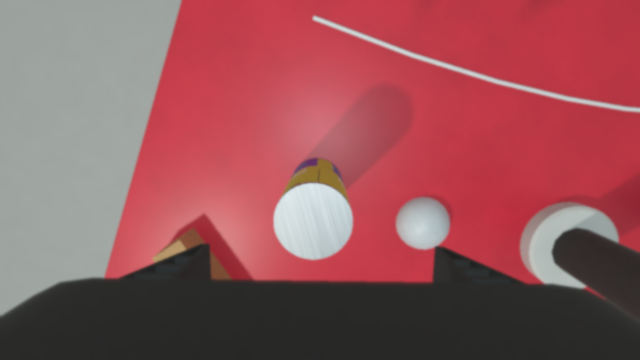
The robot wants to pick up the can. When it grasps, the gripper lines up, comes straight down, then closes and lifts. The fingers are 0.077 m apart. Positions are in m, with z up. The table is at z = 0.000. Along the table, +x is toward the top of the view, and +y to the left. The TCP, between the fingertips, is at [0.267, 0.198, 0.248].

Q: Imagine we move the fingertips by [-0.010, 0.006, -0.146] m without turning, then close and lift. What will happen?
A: It's held firmly, and lifts cleanly.

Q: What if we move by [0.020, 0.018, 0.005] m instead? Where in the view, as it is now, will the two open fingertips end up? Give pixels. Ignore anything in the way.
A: [147, 211] and [385, 214]

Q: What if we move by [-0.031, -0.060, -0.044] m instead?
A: [366, 286] and [527, 288]

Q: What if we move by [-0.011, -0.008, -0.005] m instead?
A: [237, 285] and [448, 287]

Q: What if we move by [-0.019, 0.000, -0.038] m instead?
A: [238, 267] and [406, 269]

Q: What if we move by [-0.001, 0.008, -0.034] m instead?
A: [216, 233] and [391, 235]

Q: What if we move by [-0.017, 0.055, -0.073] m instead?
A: [154, 236] and [292, 238]

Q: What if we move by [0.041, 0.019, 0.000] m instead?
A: [144, 144] and [381, 147]
